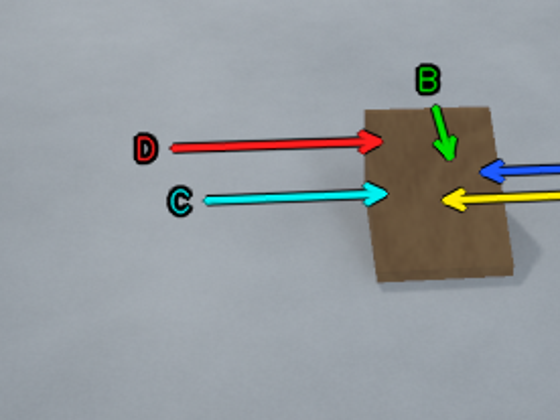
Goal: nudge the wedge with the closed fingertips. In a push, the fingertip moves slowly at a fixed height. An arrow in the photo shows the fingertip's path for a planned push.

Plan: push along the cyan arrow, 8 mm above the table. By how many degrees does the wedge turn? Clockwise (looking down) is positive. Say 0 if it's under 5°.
0
